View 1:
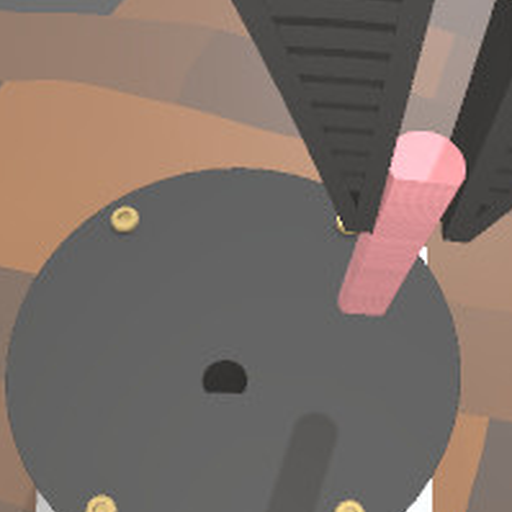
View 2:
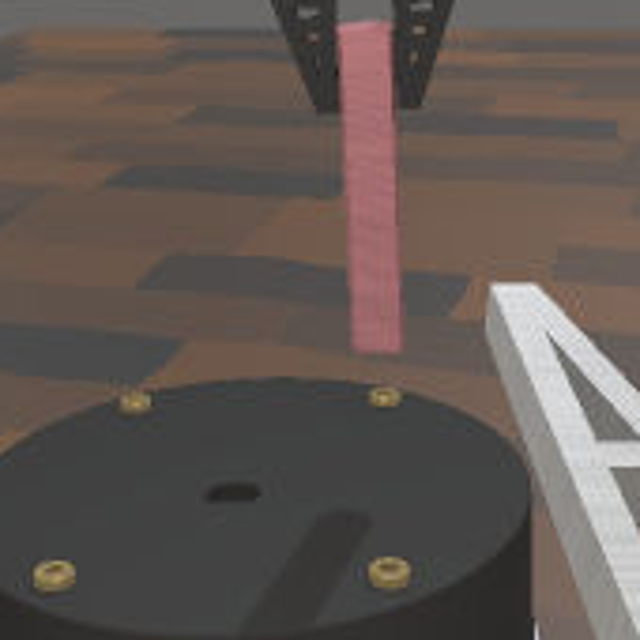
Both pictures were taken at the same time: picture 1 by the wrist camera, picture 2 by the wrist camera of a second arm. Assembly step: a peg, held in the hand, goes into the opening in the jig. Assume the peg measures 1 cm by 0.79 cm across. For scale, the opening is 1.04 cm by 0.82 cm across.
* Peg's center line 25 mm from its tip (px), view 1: [382, 258]
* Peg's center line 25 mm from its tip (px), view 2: [373, 223]
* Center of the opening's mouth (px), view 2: [232, 494]
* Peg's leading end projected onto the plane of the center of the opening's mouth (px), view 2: [384, 469]
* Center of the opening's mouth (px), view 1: [224, 380]
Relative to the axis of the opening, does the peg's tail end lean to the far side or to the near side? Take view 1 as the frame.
Near side
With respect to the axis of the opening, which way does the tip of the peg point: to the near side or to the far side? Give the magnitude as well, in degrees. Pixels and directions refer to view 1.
7.6 degrees to the far side
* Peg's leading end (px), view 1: [362, 301]
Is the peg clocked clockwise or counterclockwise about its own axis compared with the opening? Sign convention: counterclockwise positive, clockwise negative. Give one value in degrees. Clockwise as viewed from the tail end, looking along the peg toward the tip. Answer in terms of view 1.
0.0
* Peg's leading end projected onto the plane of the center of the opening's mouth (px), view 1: [348, 346]
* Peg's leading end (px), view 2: [378, 345]
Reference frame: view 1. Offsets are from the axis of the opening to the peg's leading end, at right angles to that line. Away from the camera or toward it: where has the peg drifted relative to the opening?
Away from it
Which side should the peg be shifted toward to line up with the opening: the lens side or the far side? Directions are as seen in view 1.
the lens side
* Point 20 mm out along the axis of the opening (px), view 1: [220, 349]
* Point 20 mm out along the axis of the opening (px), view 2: [225, 395]
